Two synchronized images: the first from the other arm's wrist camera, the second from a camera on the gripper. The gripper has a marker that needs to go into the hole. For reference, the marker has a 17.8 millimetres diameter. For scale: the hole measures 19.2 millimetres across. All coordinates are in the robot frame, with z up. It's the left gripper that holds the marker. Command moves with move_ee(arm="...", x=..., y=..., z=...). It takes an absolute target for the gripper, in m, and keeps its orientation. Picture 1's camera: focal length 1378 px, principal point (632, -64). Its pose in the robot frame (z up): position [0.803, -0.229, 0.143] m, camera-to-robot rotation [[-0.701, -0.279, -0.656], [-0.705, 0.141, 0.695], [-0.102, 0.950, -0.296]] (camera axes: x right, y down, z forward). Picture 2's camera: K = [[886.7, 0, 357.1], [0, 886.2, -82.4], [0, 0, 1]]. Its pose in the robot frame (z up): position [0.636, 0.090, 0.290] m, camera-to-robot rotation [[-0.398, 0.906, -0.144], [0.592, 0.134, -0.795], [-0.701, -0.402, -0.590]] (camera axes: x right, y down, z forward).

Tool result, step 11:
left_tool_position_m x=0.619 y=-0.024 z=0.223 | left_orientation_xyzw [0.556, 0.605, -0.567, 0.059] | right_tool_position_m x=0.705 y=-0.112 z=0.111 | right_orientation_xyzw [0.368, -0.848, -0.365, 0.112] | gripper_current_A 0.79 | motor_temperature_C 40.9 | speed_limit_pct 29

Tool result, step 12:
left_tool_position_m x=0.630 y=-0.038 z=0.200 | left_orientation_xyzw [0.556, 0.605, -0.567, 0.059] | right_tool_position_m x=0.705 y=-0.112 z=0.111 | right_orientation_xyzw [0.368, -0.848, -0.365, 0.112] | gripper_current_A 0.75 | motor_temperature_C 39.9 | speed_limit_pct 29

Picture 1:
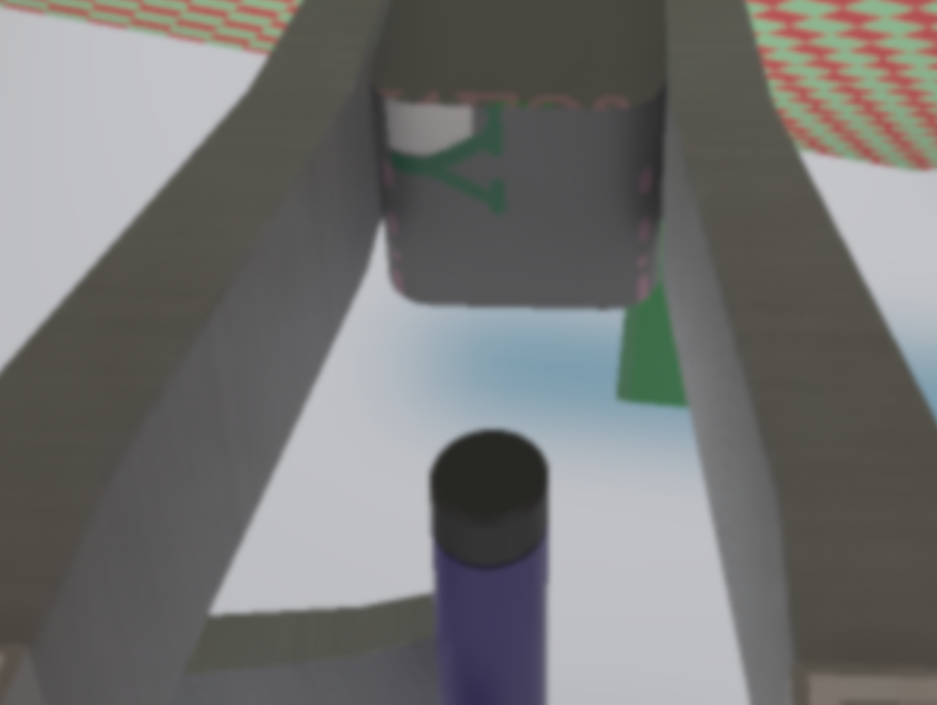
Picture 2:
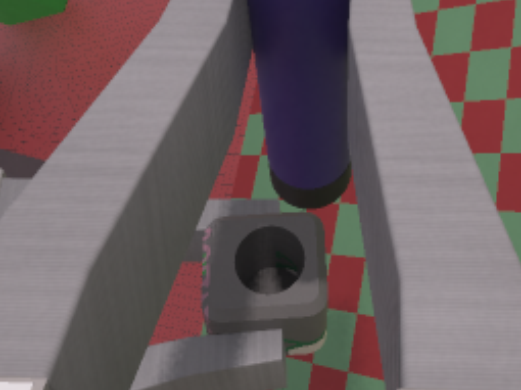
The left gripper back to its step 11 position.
move_ee(arm="left", x=0.619, y=-0.024, z=0.223)
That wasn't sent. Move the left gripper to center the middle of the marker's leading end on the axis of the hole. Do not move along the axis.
move_ee(arm="left", x=0.629, y=-0.050, z=0.207)
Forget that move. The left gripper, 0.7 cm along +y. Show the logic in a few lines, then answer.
Now at x=0.630 y=-0.038 z=0.200
Move by x=0.000 y=0.007 z=0.000
x: 0.630 + 0.000 = 0.630
y: -0.038 + 0.007 = -0.031
z: 0.200 + 0.000 = 0.200
Answer: move_ee(arm="left", x=0.630, y=-0.031, z=0.200)
